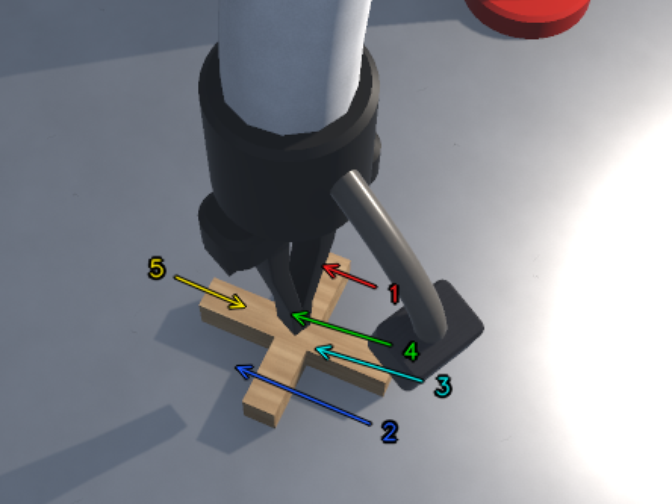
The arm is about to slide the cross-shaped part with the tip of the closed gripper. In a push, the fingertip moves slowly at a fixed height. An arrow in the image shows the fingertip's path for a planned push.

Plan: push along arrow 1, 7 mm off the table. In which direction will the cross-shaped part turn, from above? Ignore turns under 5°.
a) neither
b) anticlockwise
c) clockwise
b
